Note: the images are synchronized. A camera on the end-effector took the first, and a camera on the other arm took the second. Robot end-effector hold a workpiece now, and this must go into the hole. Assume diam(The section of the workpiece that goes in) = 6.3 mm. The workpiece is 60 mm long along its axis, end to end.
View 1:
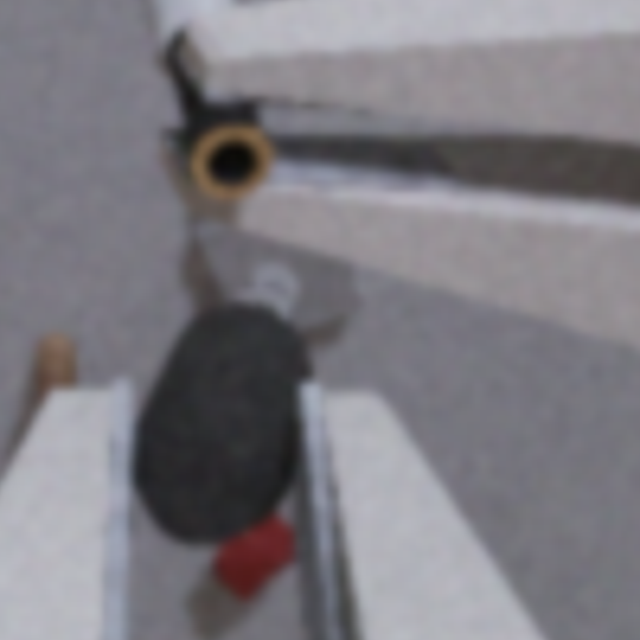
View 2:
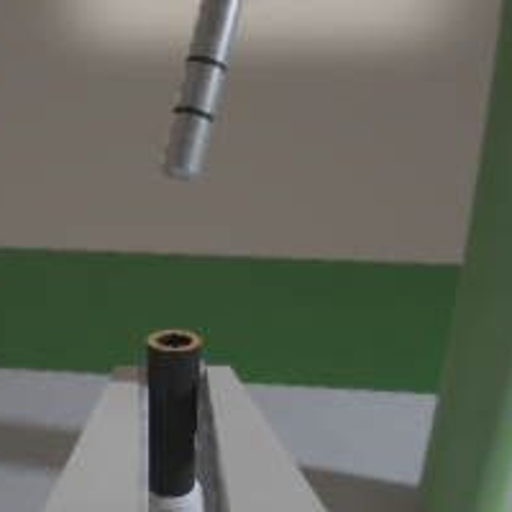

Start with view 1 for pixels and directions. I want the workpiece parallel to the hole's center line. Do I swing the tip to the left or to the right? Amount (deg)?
left, 9°
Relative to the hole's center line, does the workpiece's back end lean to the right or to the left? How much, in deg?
left, 9°
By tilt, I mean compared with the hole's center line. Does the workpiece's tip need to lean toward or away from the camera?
It needs to lean toward the camera.
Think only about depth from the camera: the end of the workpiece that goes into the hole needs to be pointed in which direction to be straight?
Toward the camera
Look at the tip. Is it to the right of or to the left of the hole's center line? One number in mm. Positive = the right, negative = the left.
0
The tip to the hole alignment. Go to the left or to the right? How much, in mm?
0 mm
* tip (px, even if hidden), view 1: (268, 289)
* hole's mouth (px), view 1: (232, 163)
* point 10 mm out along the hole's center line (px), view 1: (244, 204)
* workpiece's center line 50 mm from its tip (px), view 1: (214, 447)
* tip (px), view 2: (177, 177)
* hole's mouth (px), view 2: (174, 340)
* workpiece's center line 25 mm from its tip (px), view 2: (218, 13)
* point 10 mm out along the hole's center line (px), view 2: (175, 286)
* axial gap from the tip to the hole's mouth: 28 mm
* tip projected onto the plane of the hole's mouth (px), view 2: (173, 340)
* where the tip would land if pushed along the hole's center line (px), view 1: (233, 163)
